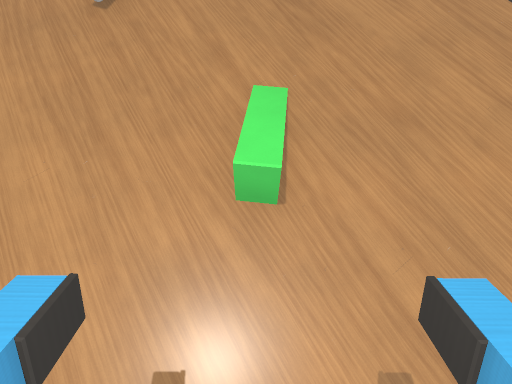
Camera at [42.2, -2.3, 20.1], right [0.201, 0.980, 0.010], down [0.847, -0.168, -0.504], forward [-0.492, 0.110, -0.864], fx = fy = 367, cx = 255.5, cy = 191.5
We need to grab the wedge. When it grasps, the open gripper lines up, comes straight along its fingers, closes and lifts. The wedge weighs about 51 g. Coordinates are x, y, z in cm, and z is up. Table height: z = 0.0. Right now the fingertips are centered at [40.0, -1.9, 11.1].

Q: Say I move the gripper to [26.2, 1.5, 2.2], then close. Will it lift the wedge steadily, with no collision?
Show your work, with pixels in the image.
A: Open fingertips: [198, 110] and [324, 111]
Their height above the table: 2.2 cm
Way in: clear.
The fingers overlap it by 1.3 cm from their tips.
Width at the pads: 2.6 cm
Once gripped, the pads press on it about 5° from head-on.
Weight: about 51 g
Center of mass: [262, 144]
The pads can hold that.
Answer: Yes.
